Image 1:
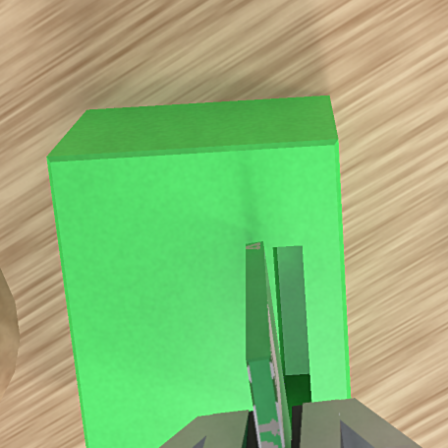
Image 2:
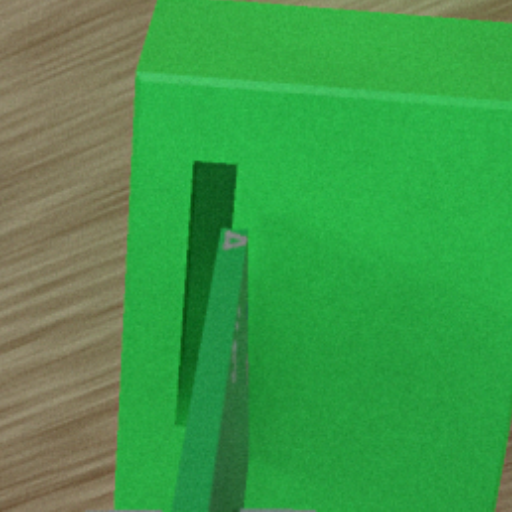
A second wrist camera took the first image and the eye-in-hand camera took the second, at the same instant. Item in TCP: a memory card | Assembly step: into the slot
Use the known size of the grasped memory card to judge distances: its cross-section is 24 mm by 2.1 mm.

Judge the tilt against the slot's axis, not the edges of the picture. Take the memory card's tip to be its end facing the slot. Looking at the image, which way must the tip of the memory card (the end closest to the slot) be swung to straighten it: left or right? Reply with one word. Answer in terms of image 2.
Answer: left

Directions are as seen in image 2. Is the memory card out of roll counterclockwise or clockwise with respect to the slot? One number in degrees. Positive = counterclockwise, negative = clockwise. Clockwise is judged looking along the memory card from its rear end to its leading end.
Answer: 4

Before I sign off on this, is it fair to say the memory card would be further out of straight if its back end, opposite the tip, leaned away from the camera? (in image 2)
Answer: Yes

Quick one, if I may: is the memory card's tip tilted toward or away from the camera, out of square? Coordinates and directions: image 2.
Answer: Toward

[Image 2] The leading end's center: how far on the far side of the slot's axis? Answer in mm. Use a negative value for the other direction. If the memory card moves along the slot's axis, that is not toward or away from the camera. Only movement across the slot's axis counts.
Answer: 2.5

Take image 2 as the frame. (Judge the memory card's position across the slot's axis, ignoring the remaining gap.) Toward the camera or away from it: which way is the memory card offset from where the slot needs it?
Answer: Away
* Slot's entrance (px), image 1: (293, 341)
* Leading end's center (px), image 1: (268, 337)
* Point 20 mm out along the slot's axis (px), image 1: (295, 443)
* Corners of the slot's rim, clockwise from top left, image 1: (272, 247), (302, 245), (313, 429), (285, 431)
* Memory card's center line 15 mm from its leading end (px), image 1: (272, 397)
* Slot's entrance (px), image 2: (204, 300)
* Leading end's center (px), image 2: (236, 349)
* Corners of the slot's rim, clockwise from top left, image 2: (193, 160), (237, 164), (215, 428), (174, 425)
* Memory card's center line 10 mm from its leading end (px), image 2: (224, 436)
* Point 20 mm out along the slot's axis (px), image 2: (190, 452)
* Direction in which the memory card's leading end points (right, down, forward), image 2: [0.08, -0.44, 0.89]
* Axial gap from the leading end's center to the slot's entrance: 3.2 mm
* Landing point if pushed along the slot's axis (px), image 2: (237, 328)
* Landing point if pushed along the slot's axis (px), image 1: (269, 324)
